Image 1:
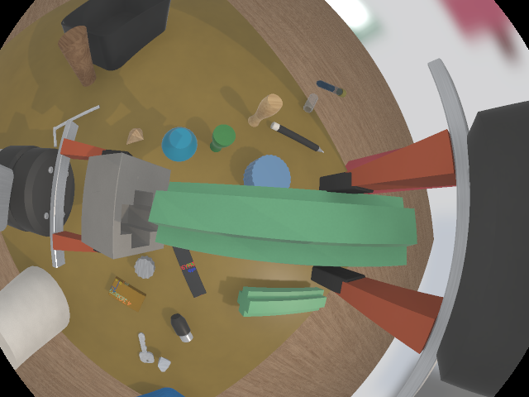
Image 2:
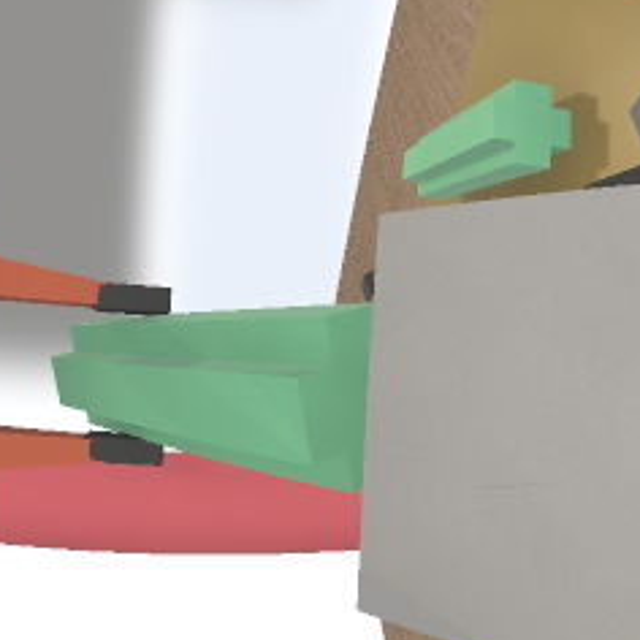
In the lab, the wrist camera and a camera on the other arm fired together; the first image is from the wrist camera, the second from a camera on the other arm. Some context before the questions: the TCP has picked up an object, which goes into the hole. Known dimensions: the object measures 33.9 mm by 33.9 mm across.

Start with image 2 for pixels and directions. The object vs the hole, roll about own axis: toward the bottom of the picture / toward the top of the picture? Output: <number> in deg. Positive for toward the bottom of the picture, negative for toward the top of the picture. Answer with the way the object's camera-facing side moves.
16
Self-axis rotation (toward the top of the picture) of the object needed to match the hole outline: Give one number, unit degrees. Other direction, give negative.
16
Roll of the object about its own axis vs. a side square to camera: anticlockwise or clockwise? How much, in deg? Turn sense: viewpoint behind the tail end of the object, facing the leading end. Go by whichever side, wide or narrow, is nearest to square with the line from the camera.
19° clockwise
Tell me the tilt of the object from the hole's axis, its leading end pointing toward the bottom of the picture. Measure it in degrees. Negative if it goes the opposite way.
-1
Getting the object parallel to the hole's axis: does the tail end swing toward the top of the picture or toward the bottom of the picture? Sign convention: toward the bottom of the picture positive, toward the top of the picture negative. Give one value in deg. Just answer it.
-1
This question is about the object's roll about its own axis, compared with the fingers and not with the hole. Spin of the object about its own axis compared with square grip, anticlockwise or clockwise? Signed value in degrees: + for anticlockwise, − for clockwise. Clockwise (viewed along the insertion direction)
-16
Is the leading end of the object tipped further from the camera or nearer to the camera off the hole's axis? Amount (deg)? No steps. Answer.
1° nearer
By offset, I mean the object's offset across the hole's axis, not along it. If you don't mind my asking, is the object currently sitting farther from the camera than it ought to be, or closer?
farther
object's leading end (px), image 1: [169, 214]
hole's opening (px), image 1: [141, 219]
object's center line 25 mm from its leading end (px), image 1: [208, 219]
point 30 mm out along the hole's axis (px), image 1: [179, 227]
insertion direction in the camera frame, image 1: [-0.98, -0.09, 0.17]
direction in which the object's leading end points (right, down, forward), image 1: [-0.99, -0.07, 0.14]
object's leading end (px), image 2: [368, 396]
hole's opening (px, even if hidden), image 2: [454, 372]
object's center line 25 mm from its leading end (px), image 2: [283, 389]
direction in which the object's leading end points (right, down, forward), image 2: [0.79, -0.03, -0.61]
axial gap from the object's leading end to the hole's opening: 20.6 mm
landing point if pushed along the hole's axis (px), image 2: [460, 404]
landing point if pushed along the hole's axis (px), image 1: [145, 210]
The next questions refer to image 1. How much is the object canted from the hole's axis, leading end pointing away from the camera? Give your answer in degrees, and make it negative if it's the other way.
-1
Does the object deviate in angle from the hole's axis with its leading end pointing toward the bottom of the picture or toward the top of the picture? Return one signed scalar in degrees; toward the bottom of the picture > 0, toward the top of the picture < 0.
1
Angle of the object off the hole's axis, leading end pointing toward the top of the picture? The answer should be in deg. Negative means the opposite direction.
-1
